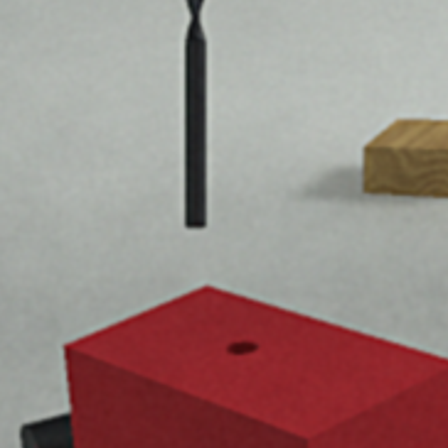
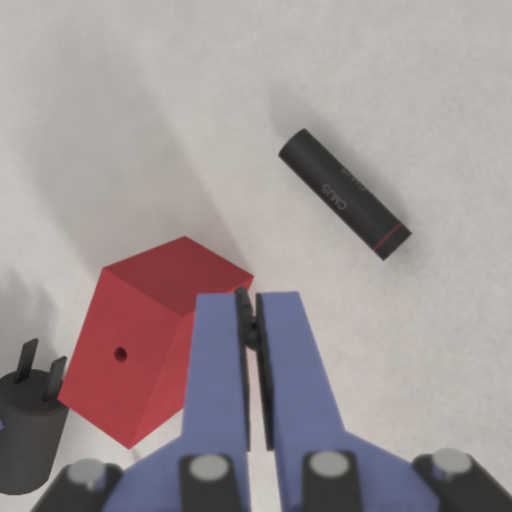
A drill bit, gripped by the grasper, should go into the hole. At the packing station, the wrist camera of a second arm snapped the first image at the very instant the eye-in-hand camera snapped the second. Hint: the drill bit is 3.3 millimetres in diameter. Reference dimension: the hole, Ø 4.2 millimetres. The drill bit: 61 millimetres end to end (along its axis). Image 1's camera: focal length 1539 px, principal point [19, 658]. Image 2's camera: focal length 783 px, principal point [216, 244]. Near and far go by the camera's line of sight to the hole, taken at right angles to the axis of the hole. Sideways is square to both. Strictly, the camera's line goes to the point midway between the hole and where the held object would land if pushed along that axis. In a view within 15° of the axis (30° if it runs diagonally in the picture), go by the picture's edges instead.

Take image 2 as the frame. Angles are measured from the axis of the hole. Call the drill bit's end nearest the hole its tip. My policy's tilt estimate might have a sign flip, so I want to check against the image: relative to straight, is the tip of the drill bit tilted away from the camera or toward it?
The tip is tilted away from the camera.
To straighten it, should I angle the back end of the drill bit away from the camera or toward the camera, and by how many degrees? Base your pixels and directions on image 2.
Away from the camera, 28 degrees
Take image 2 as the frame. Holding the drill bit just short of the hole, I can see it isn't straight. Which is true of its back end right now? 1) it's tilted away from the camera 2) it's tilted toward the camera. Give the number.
2
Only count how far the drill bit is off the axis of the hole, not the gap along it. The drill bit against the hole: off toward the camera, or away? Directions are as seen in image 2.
toward the camera
